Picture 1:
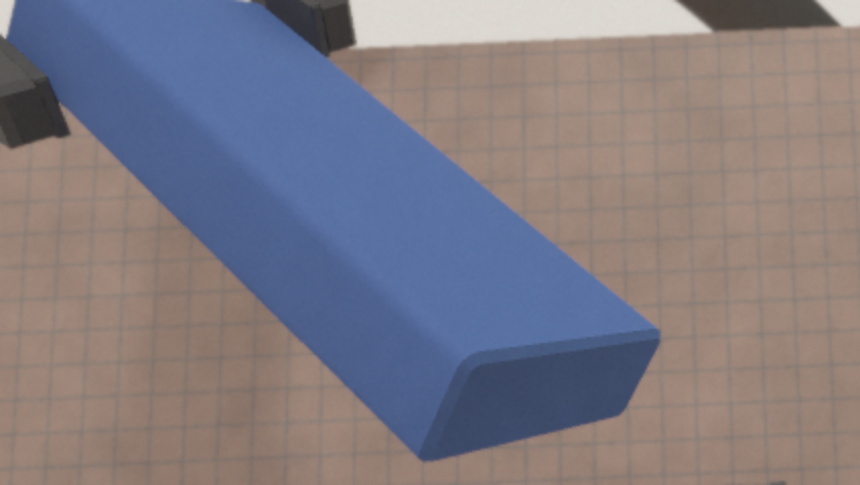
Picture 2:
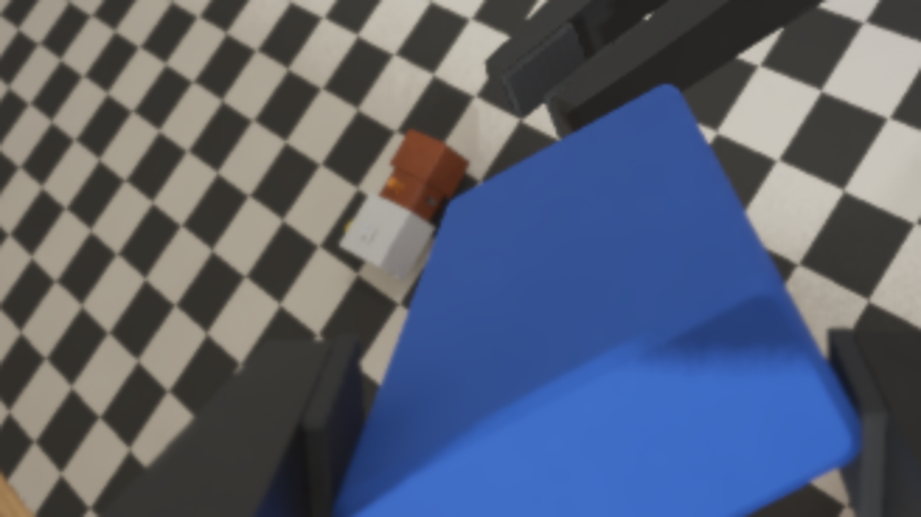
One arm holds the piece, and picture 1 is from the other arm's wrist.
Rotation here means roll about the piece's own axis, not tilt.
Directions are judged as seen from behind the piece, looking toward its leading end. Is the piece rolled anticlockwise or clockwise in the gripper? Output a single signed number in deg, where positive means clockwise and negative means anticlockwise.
-28.0
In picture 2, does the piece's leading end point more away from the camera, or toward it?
Away
